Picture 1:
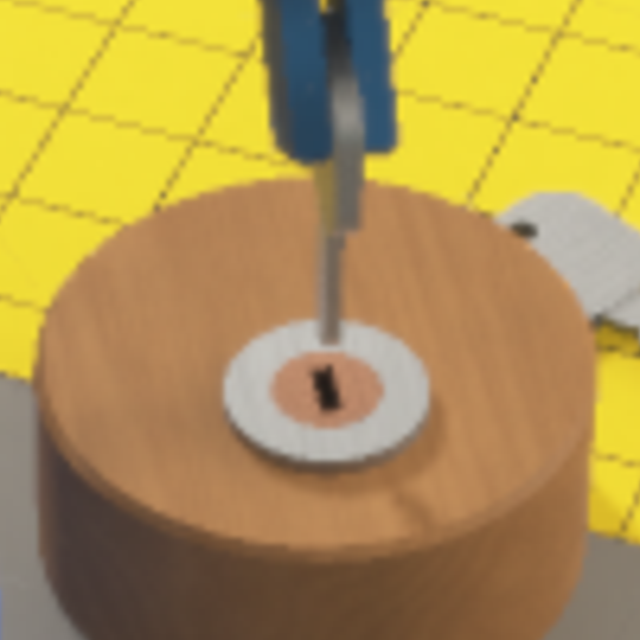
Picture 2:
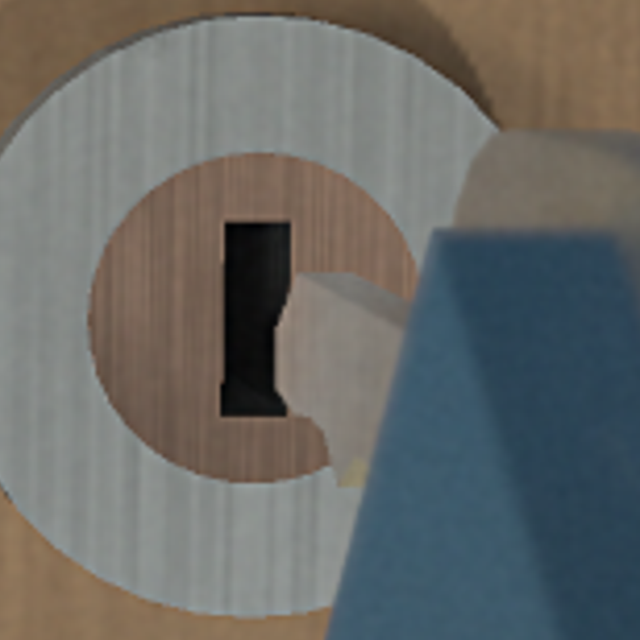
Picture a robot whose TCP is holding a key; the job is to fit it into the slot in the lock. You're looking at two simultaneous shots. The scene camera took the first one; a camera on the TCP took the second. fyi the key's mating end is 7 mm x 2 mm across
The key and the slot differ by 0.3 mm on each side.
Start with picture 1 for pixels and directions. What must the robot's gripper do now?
It's lined up and straight, so guide it straight in.
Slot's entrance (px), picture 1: (326, 389)
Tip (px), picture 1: (327, 339)
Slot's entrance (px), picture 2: (255, 318)
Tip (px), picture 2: (303, 357)
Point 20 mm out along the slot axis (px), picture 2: (393, 408)
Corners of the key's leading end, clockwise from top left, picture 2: (276, 329), (330, 329), (329, 386), (275, 386)
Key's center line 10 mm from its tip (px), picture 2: (376, 405)
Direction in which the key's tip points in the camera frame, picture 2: [0.00, -0.08, 1.00]
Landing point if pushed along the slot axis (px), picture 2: (255, 326)
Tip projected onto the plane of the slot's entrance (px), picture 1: (325, 387)

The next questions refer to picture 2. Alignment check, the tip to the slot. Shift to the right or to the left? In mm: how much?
0.0 mm
